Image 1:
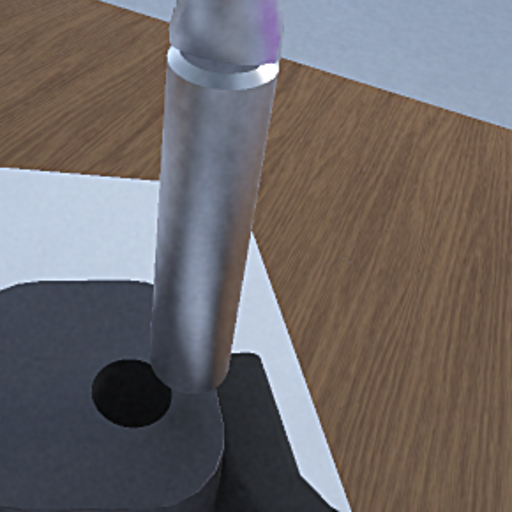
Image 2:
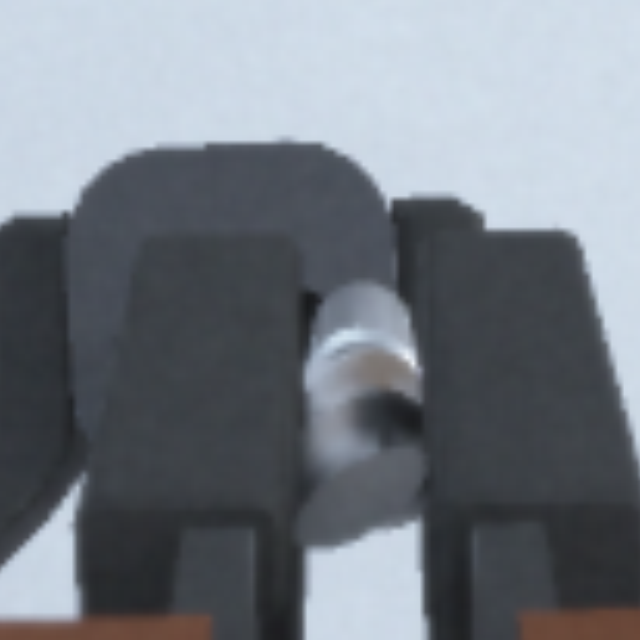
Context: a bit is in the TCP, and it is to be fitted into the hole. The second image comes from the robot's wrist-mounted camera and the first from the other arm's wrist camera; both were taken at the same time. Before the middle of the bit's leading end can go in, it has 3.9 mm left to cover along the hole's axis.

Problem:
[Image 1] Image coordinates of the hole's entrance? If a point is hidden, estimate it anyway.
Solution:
(131, 391)

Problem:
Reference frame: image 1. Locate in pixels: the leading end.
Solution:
(188, 362)

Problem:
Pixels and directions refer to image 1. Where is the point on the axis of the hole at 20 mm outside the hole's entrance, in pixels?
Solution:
(135, 242)

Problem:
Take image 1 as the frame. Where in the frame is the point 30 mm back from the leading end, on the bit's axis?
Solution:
(214, 129)

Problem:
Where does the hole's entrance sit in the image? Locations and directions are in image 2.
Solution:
(293, 337)

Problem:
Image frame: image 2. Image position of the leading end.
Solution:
(362, 330)

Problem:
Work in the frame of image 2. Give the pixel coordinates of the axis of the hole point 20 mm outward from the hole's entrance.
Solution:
(287, 336)

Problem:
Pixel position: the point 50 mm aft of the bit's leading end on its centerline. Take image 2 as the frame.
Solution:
(361, 412)

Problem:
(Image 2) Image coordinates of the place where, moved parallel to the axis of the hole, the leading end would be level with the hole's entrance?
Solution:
(362, 330)

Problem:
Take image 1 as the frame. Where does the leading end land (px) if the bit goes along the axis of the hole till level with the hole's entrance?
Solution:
(186, 388)

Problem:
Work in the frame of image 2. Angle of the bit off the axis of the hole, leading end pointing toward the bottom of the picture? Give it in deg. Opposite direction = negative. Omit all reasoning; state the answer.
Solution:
-6

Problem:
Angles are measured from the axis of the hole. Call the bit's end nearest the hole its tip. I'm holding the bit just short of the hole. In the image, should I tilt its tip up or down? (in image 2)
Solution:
Down

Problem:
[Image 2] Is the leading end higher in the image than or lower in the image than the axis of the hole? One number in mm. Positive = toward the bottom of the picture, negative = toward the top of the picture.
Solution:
-0.6

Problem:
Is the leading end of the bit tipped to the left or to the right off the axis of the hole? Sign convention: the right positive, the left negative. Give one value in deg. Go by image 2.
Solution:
0

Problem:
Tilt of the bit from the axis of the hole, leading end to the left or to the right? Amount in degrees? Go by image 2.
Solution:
0°

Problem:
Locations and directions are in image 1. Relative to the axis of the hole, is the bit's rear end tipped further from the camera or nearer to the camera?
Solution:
Nearer
